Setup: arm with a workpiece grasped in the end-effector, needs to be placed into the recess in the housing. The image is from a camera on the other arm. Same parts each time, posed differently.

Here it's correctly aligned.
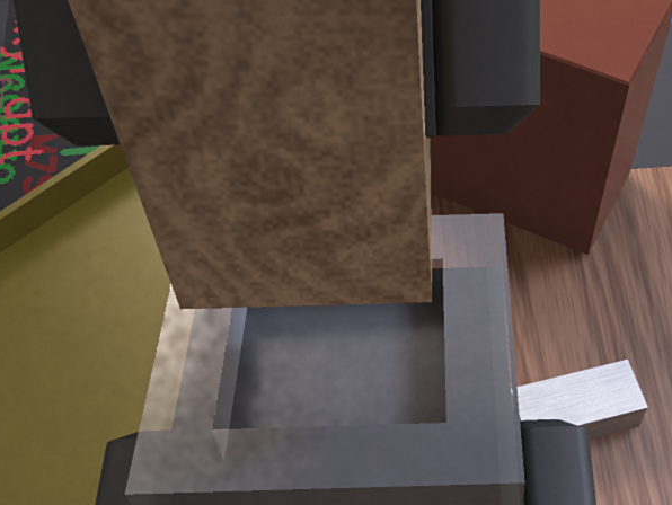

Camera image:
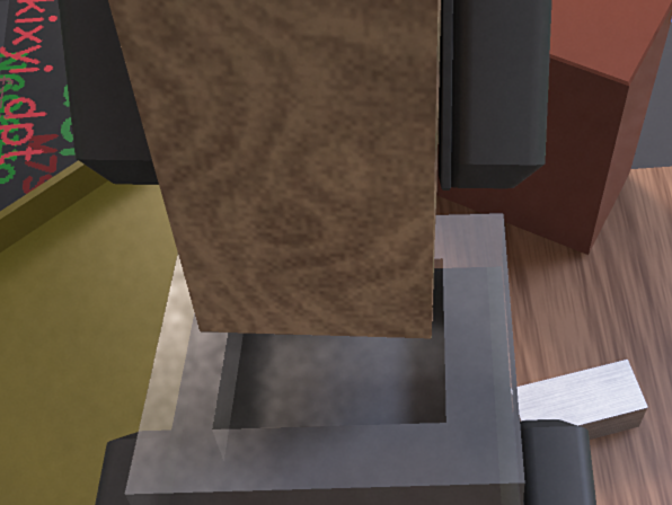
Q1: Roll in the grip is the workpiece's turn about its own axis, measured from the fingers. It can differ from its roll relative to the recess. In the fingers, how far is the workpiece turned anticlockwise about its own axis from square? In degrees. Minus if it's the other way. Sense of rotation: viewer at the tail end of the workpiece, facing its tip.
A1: -2.0

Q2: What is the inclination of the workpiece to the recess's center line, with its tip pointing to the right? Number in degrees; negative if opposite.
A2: -2.7

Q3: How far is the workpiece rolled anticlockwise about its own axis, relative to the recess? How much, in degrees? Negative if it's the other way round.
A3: -2.0

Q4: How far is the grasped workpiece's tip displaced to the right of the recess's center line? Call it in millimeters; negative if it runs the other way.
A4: +1

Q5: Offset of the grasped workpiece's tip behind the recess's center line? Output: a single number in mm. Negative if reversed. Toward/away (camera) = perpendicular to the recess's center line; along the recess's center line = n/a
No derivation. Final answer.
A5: +2

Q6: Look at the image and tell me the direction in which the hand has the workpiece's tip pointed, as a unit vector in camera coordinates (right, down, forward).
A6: [-0.03, 0.60, 0.80]

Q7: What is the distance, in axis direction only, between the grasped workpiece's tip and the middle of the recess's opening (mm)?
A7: 8

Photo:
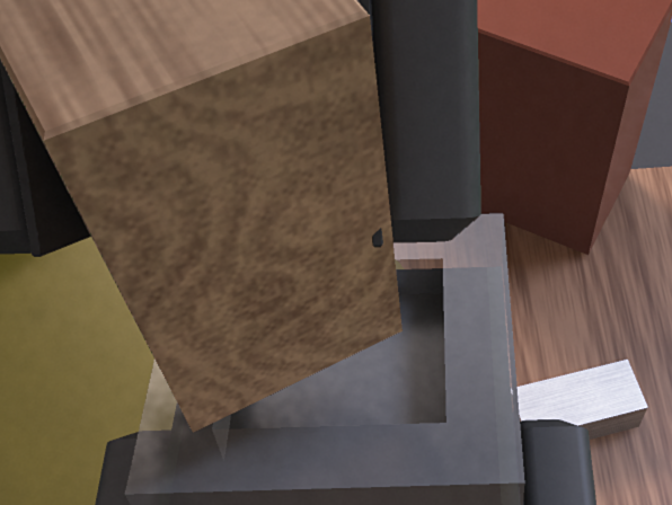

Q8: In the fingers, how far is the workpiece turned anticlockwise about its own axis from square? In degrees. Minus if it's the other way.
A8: +29.3

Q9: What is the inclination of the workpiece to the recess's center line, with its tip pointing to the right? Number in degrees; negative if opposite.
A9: +1.4

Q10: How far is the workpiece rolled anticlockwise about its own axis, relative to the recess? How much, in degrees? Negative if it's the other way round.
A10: +29.3

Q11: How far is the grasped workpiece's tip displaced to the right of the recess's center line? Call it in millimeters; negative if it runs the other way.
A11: -7

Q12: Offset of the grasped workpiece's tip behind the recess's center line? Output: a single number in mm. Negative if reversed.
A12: 0

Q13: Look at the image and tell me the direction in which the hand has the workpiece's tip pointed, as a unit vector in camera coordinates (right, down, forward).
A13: [0.01, 0.51, 0.86]

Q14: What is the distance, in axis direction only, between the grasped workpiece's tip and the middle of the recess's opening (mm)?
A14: 7

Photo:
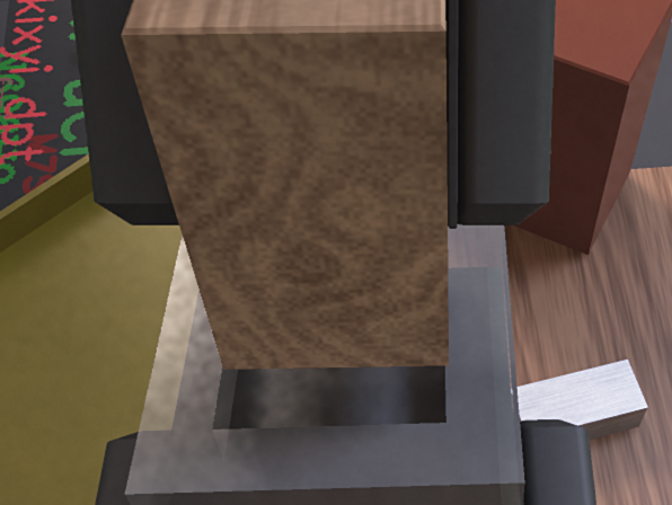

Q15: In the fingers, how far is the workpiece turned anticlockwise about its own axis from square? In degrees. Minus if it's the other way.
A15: -0.1

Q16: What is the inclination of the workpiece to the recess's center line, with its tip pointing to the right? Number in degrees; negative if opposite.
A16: -1.0

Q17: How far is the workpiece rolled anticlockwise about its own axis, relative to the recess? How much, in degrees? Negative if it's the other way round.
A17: -0.1

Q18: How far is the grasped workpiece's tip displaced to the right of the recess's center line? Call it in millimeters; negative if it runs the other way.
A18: +1

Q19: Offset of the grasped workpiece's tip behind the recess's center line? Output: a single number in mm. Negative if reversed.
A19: +1

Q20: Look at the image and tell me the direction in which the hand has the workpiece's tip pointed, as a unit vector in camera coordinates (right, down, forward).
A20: [0.00, 0.61, 0.79]

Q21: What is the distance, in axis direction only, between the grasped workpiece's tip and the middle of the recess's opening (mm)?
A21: 5
